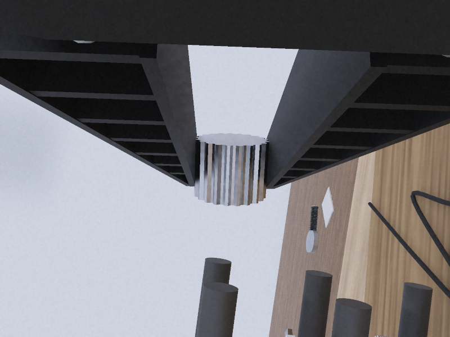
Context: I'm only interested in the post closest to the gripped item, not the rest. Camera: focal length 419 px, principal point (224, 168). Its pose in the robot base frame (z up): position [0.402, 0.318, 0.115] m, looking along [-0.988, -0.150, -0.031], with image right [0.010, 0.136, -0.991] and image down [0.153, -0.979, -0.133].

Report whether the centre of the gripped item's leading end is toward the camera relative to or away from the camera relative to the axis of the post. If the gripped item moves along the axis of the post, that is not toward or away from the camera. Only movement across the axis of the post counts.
Away
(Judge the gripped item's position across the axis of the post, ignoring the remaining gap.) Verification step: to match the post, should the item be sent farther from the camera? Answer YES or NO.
NO
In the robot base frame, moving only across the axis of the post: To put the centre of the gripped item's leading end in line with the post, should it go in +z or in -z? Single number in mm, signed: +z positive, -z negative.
0.9
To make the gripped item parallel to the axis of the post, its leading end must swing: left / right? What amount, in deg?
Left, 5 degrees
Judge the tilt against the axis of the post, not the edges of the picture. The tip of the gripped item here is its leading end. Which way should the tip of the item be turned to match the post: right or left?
Left
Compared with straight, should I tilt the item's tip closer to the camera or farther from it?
Closer to the camera.
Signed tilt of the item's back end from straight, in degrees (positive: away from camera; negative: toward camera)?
-16°
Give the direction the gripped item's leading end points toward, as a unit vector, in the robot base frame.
[-0.09, -0.99, -0.10]
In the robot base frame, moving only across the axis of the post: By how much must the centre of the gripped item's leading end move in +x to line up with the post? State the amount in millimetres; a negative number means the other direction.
2.6
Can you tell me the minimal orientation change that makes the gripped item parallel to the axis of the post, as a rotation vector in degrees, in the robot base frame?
[-6, -1, 15]
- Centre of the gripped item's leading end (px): (229, 194)
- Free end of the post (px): (218, 260)
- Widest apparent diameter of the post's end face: 26 px
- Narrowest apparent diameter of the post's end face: 5 px
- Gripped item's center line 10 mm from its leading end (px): (231, 163)
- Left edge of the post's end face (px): (205, 258)
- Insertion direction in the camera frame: [-0.13, 0.99, -0.03]
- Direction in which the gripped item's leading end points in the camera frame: [-0.04, 0.97, 0.24]
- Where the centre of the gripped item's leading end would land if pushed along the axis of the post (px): (221, 259)
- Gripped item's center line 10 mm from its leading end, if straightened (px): (233, 163)
